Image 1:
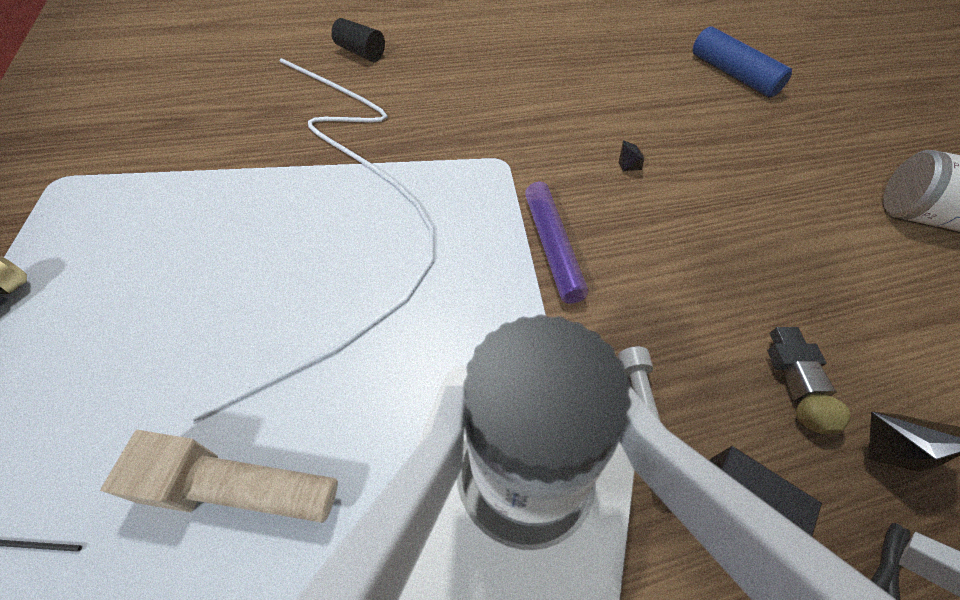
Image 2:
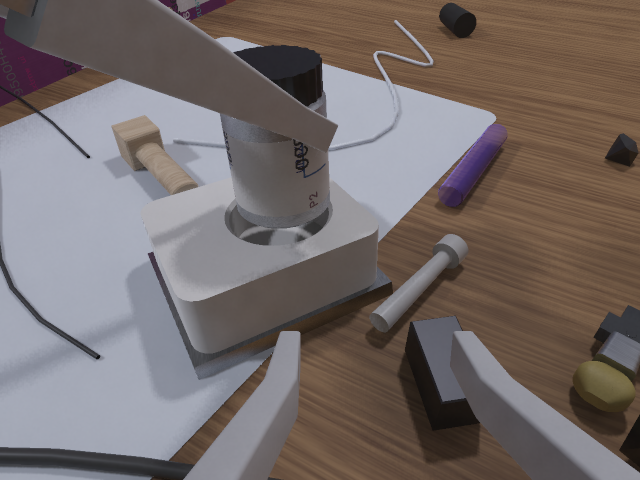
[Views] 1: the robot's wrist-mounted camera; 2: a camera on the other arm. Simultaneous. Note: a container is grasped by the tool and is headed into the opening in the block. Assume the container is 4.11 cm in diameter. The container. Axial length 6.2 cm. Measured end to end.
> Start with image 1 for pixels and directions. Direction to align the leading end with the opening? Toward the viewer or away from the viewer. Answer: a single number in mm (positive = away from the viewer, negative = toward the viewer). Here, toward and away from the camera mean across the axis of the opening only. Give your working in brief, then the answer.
Image 1: leading end at (530, 461), opening at (525, 471)
Image 2: leading end at (283, 203), opening at (278, 211)
Let g be the gap along the axis, d the offset away from image 1's camera, and s the offset to the right in image 1
s ≈ 1.0 mm
In image 1 it looks 3.5 mm out along the axis: 0.27 g + 0.96 d - 0.01 s = 3.5
In image 2 it looks 3.2 mm out along the axis: 0.82 g + 0.22 d - 0.52 s = 3.2
Solving: g = 3.8 mm, d = 2.6 mm
So: -2.6
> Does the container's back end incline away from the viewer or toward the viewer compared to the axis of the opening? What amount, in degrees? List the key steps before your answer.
If it were straight, the container would be seen about 17° from end-on
It's seen about 17° from end-on
Its back end leans 17 - 17 = 0°
So: 0°
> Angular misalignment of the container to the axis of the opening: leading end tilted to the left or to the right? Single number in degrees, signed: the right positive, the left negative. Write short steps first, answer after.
Leading end at (530, 461)
50 mm back along its center line: (542, 404)
If it were straight, that would be at (543, 404)
The difference has a component of 0.8 px to the left
At about 3.96 px/mm, that's 0.8 / 3.96 = 0.2 mm
Its back end leans asin(0.2 / 50) = 0° that way
So: 0
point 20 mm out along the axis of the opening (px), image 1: (529, 453)
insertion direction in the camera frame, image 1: [0.03, 0.59, 0.81]
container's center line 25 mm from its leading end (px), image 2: (278, 153)
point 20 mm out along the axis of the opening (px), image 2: (274, 172)
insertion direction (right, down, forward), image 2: [0.05, 0.78, 0.63]
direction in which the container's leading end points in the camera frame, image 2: [0.05, 0.78, 0.62]
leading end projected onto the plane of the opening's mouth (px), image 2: (284, 210)
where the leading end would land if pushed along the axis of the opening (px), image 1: (529, 465)
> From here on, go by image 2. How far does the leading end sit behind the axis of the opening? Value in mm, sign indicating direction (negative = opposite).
0.1
